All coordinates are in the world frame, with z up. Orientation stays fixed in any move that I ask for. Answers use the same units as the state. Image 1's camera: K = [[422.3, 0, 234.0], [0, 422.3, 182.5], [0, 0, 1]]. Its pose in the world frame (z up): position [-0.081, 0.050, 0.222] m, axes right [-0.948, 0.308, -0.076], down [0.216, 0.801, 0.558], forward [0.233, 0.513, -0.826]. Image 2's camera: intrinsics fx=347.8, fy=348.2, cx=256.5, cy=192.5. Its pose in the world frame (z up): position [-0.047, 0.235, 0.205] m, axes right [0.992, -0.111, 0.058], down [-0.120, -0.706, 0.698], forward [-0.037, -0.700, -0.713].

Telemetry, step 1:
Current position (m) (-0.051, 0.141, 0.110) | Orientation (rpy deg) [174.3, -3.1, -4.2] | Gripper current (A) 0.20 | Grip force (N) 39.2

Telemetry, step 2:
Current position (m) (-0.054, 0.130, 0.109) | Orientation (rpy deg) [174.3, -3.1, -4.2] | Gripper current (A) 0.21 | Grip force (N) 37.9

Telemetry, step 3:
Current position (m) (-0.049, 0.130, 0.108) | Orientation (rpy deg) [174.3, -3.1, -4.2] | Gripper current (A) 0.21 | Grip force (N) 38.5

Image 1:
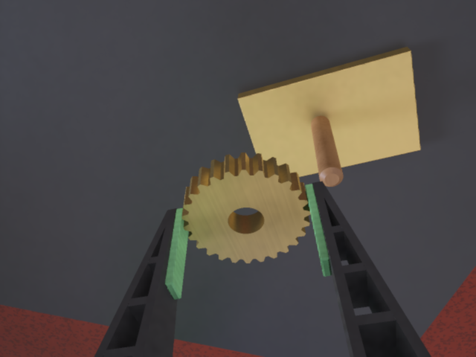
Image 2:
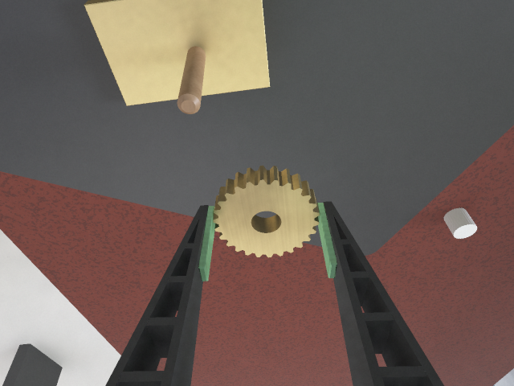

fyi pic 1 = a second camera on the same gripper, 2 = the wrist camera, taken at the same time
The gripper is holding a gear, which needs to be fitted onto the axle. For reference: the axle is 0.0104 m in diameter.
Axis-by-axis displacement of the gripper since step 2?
(0.005, 0.000, -0.001)
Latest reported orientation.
[174.3, -3.1, -4.2]
